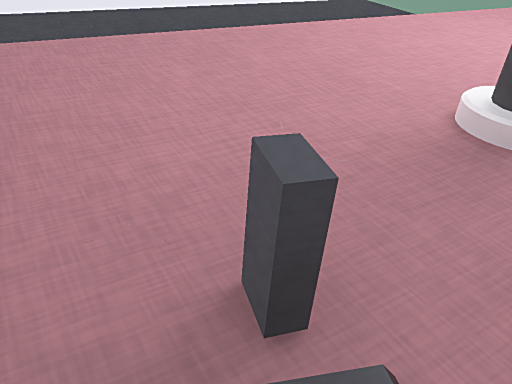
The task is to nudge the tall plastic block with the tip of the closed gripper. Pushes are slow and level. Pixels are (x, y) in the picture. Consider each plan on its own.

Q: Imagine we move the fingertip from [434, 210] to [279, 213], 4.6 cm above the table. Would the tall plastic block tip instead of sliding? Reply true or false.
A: true

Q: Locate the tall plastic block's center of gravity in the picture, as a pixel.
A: [281, 238]

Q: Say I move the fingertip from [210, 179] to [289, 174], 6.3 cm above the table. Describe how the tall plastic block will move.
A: It starts to tip over.
